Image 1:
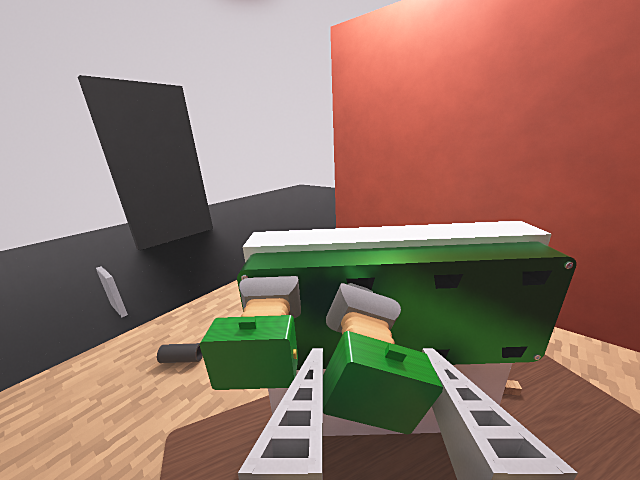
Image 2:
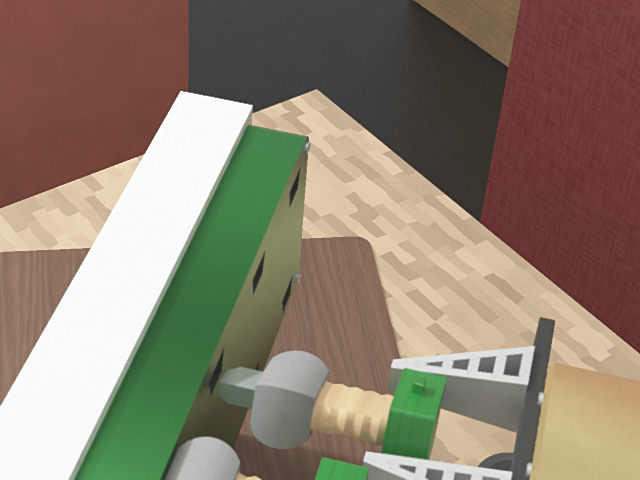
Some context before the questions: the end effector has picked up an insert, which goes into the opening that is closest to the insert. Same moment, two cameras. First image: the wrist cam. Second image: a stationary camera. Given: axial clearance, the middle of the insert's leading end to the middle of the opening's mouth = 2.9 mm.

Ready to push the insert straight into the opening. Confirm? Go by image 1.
No. Turn the insert 22° anticlockwise, as seen from its rear end. Shift the insert 3 mm to the right and 1 mm toward the viewer. Then push it straight in.
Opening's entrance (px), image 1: x=360, y=285
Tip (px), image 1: x=357, y=289
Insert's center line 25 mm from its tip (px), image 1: x=362, y=314
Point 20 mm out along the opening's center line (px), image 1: x=365, y=303
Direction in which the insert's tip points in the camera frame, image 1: [0.00, -0.38, 0.92]
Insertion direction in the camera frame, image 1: [0.00, -0.38, 0.92]
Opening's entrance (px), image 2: x=216, y=374
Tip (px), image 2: x=222, y=383
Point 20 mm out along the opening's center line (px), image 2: x=271, y=386
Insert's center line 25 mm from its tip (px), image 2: x=291, y=399
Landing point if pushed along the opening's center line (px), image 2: x=214, y=381
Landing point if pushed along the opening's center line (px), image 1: x=356, y=286
